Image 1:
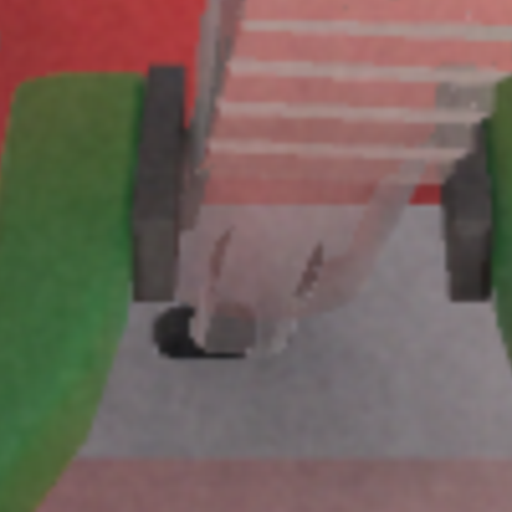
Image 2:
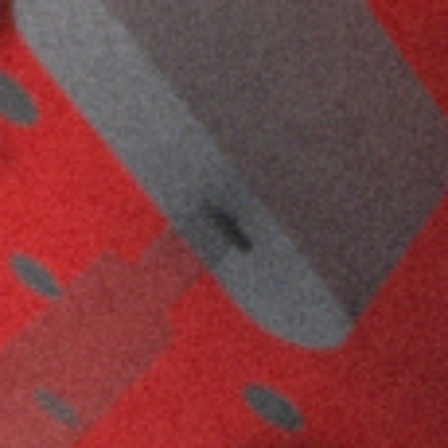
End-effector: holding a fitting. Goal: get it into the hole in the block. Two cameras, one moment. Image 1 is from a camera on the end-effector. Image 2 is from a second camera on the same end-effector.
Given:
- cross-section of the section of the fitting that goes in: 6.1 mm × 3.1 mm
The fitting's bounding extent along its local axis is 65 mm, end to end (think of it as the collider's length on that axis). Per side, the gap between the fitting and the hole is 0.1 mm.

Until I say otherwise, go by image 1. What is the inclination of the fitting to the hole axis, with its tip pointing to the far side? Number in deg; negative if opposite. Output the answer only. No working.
+1
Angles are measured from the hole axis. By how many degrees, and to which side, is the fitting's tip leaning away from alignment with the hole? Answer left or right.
7 degrees, left
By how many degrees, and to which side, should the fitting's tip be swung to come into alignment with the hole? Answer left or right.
7 degrees, right
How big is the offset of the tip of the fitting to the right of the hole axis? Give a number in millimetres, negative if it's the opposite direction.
+2.2
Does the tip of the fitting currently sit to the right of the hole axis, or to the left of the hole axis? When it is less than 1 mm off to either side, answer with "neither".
Right
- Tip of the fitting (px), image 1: [240, 330]
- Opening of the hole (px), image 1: [204, 330]
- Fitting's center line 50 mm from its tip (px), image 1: [348, 39]
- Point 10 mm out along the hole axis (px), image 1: [198, 284]
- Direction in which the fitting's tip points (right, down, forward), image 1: [-0.12, 0.44, 0.89]
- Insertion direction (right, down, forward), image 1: [0.00, 0.45, 0.89]
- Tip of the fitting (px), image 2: [216, 220]
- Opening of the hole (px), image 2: [230, 232]
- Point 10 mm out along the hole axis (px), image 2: [180, 297]
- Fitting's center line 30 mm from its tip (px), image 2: [33, 401]
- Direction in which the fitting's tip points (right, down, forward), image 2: [0.66, -0.60, 0.44]
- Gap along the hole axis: 0.5 mm
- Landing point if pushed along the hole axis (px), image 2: [218, 217]
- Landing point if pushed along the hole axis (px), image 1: [240, 332]
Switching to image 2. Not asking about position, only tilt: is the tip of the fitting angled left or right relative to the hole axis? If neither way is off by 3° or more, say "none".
Right
